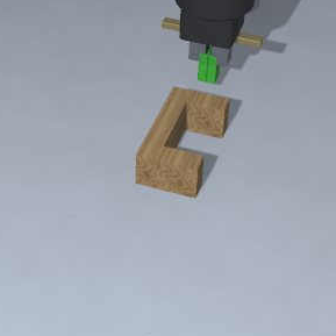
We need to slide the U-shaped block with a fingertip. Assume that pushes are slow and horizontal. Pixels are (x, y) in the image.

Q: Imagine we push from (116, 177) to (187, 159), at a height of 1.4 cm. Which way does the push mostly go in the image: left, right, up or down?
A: right

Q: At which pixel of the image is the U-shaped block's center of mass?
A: (176, 138)

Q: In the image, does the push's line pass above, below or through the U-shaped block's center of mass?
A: Below it

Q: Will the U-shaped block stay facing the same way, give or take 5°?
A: No
